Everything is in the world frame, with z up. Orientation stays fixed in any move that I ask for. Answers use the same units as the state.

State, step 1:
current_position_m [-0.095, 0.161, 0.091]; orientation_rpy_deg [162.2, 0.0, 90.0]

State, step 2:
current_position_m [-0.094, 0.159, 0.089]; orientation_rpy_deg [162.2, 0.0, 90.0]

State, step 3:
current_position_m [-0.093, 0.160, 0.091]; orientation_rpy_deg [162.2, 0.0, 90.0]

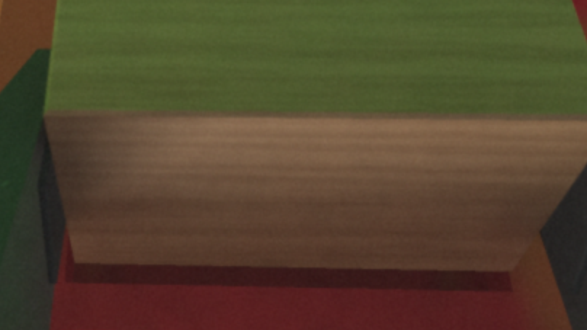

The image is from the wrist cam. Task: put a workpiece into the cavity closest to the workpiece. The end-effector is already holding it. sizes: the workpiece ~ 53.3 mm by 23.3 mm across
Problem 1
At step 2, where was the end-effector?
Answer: [-0.094, 0.159, 0.089]
